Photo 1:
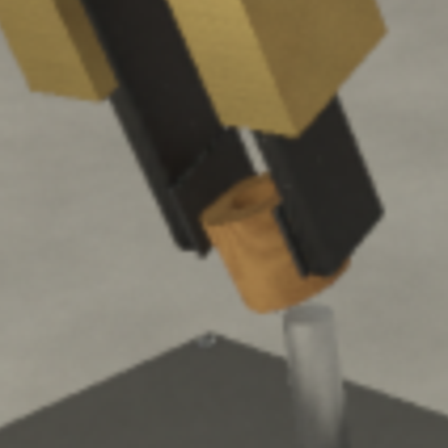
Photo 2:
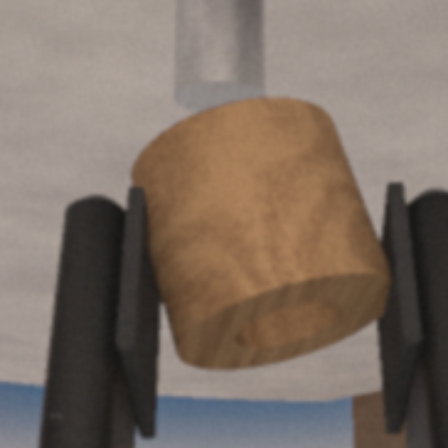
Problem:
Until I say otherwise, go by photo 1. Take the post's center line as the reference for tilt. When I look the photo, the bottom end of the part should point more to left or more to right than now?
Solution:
left
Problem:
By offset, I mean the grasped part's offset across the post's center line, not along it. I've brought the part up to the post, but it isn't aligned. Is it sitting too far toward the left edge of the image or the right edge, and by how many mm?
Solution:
The left edge, 1 mm
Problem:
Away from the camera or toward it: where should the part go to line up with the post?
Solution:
Toward it
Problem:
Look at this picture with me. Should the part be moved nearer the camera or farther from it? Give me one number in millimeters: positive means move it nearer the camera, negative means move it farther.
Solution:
+1 mm
